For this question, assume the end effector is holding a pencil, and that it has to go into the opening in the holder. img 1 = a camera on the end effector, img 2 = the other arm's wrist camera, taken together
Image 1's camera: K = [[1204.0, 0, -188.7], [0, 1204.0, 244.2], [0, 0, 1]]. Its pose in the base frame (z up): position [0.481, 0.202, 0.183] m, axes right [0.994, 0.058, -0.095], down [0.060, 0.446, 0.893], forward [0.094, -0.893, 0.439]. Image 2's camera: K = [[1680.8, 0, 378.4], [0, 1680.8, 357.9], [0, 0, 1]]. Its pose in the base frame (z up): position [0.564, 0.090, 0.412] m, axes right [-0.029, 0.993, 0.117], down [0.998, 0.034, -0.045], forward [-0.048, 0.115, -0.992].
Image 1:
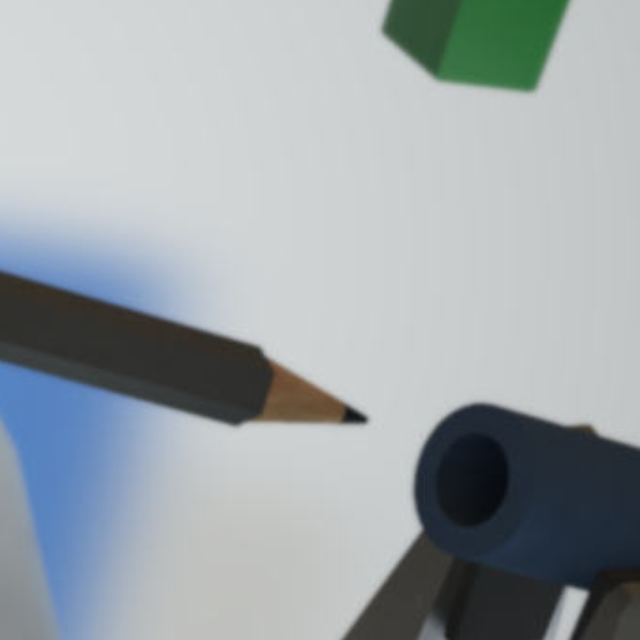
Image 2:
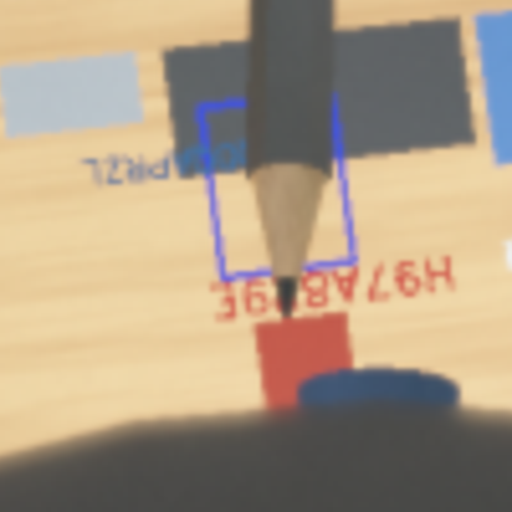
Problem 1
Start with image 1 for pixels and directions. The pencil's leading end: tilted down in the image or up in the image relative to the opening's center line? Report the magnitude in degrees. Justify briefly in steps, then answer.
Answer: Leading end at (365, 420)
30 mm back along its center line: (113, 348)
If it were straight, that would be at (113, 348)
The difference has a component of 0.0 px down in the image
At about 9.86 px/mm, that's 0.0 / 9.86 = 0.0 mm
Its back end leans asin(0.0 / 30) = 0° that way
Answer: 0 deg
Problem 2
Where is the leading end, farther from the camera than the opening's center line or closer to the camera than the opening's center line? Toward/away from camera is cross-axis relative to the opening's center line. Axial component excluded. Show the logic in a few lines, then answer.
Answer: Image 1: leading end at (365, 420), opening at (470, 479)
Image 2: leading end at (286, 316), opening at (378, 389)
Let g be the gap along the axis, d the offset away from image 1's camera, and s the offset downward in image 1
s ≈ -2.9 mm
In image 1 it looks 10.7 mm out along the axis: 0.75 g + 0.66 d + 0.01 s = 10.7
In image 2 it looks -8.9 mm across the axis (right is positive): -0.84 d + 0.54 s = -8.9
Solving: g = 6.6 mm, d = 8.7 mm
Answer: Farther
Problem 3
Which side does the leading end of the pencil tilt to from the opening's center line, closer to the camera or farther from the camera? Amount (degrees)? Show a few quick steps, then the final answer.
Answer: If it were straight, the pencil would be seen about 53° from end-on
It's seen about 53° from end-on
Its back end leans 53 - 53 = 0°
Answer: 0 deg
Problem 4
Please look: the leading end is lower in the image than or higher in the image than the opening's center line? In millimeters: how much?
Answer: 2.9 mm higher
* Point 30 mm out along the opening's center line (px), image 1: (208, 406)
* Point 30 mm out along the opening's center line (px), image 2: (378, 105)
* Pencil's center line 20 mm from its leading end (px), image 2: (289, 125)
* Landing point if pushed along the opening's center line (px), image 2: (285, 383)
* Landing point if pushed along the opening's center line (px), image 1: (418, 435)
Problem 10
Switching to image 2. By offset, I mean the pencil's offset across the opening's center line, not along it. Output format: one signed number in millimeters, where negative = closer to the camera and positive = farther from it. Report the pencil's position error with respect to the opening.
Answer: -2.0
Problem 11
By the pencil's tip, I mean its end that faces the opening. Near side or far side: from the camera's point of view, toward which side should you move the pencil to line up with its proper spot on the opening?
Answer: Far side
